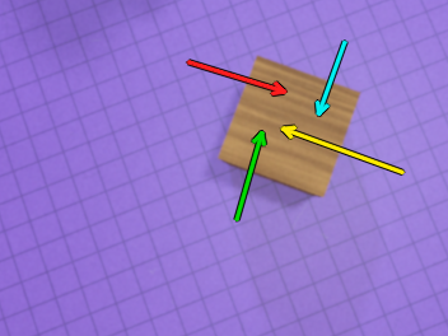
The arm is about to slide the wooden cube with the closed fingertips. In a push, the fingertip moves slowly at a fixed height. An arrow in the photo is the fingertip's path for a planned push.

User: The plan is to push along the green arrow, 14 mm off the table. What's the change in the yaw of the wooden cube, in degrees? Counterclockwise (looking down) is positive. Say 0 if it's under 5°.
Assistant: -42

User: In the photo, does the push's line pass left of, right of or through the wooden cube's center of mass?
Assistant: Left of it

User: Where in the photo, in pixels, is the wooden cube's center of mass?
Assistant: [288, 132]

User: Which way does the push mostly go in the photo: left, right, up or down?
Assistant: up
